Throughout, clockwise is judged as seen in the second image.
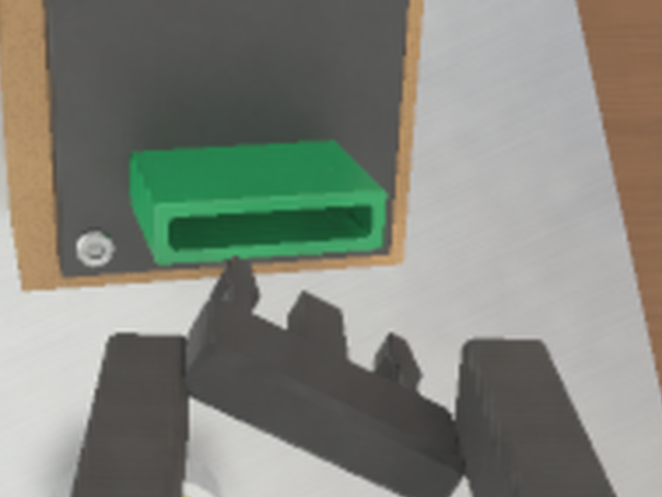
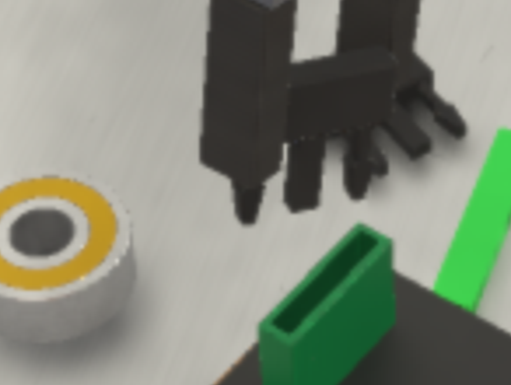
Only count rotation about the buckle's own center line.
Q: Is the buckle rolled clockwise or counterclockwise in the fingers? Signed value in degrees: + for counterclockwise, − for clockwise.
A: -27
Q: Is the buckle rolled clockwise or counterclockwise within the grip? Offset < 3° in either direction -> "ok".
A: clockwise
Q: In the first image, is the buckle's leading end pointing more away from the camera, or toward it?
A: away
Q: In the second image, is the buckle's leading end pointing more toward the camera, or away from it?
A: away
